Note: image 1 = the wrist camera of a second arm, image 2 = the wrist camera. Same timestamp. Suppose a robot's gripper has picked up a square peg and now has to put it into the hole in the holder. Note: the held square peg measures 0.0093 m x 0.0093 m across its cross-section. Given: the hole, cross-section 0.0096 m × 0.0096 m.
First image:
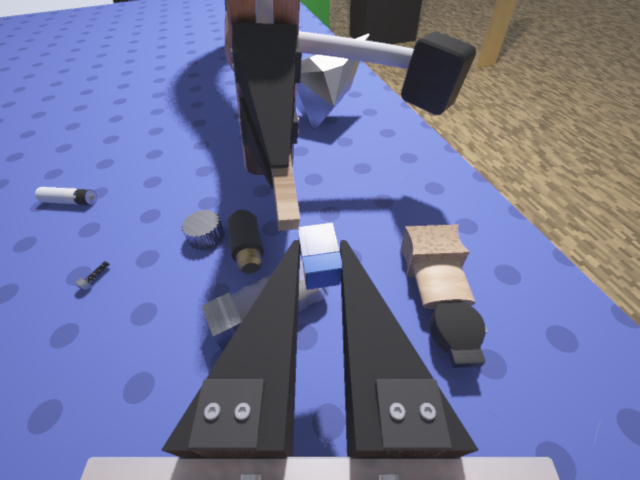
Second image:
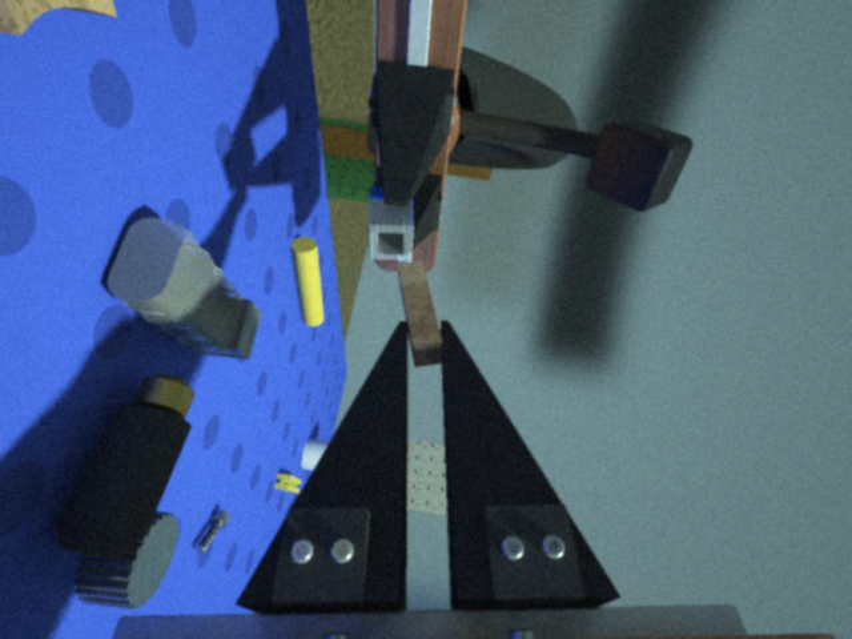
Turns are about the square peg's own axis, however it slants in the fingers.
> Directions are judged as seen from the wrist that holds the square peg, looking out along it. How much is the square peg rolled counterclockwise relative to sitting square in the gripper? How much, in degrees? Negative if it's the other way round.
0
